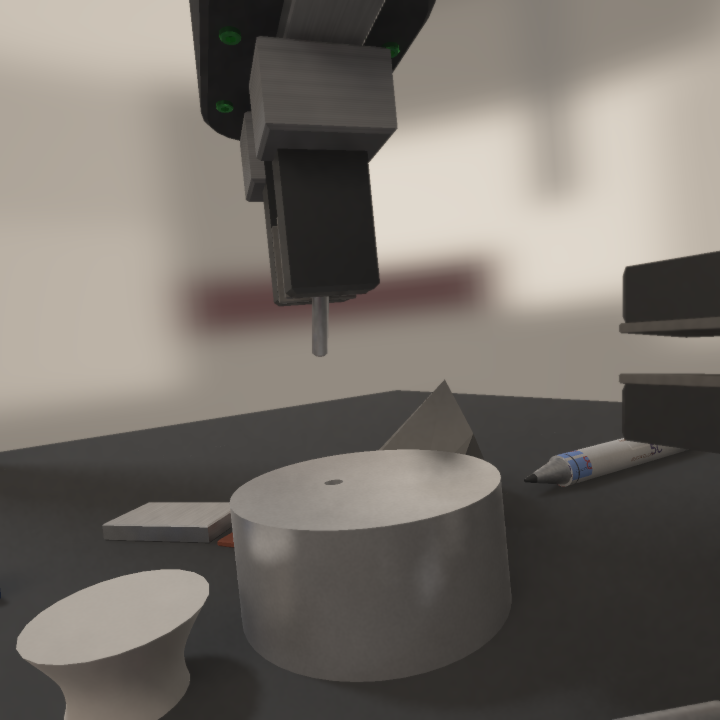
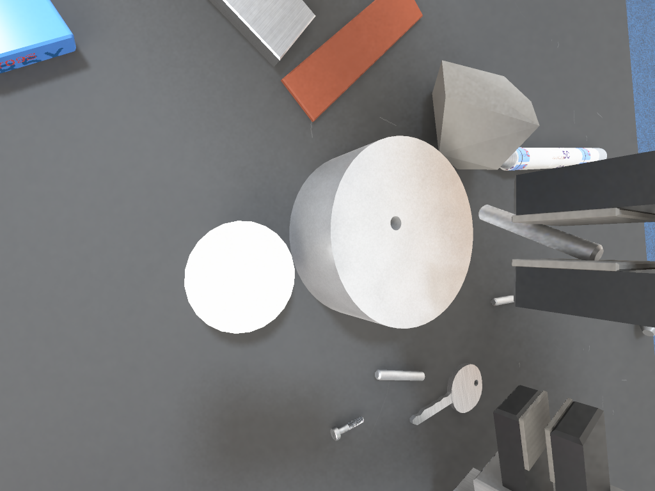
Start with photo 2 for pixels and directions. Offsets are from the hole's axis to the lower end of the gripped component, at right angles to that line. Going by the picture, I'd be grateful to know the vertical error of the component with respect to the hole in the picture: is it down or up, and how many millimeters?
Up, 1.4 mm

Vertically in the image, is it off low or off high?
High

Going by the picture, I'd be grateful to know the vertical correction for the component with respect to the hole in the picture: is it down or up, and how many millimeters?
Down, 1.4 mm

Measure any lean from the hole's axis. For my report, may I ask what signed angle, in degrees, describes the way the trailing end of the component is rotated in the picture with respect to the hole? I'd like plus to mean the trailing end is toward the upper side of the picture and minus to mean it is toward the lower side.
-23°
